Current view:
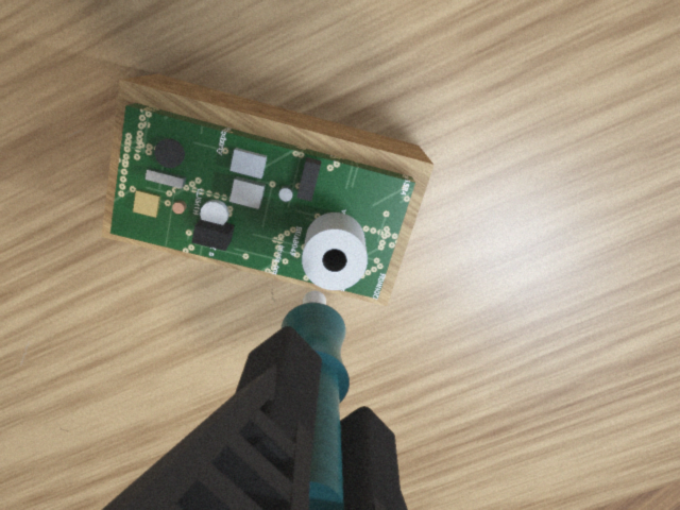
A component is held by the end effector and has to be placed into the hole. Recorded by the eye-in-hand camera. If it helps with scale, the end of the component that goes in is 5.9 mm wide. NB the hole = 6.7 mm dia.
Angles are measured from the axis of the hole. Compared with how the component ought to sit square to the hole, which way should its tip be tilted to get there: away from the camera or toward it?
Away from the camera
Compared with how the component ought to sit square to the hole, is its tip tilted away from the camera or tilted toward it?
Toward it
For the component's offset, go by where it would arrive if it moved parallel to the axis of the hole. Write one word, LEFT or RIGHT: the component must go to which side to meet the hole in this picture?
RIGHT
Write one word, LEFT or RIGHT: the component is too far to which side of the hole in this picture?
LEFT
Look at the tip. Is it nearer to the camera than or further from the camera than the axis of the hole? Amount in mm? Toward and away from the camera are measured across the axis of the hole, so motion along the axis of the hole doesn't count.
7 mm further
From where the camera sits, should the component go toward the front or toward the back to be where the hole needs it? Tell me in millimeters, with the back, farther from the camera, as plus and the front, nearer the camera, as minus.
-7 mm
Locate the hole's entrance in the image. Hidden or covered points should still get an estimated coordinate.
[334, 260]
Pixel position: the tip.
[314, 300]
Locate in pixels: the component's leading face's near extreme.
[315, 290]
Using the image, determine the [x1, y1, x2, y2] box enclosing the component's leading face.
[302, 290, 326, 311]
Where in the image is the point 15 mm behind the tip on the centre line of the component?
[313, 332]
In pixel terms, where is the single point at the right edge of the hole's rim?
[347, 261]
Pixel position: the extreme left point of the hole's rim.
[322, 259]
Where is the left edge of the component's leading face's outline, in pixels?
[302, 300]
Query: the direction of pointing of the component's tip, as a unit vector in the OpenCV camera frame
[-0.03, -0.39, 0.92]
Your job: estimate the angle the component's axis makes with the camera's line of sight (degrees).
28
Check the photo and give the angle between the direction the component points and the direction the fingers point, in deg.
4
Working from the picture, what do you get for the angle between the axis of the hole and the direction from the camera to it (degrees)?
21
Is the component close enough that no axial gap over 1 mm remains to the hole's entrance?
No
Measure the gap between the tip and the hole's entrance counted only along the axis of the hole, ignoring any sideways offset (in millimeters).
11
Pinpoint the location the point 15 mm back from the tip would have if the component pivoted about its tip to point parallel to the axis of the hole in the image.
[311, 329]
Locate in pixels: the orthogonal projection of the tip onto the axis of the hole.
[334, 276]
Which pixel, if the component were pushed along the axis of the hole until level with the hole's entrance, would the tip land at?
[316, 283]
